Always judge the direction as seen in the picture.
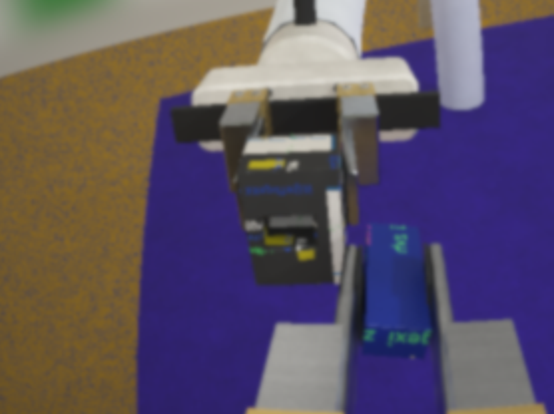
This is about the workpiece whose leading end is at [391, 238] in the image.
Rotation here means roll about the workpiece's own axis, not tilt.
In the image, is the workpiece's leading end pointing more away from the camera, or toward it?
Away
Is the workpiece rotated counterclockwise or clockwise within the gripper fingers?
Clockwise
